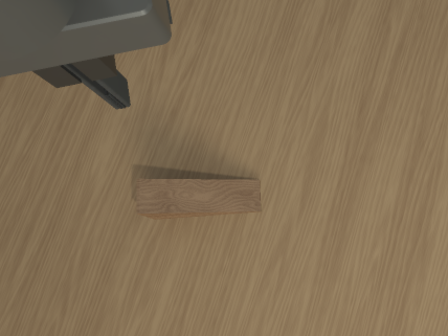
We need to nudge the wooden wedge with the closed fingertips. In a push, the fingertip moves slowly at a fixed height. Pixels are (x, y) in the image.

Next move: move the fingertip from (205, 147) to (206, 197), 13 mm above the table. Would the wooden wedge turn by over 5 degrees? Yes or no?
Yes
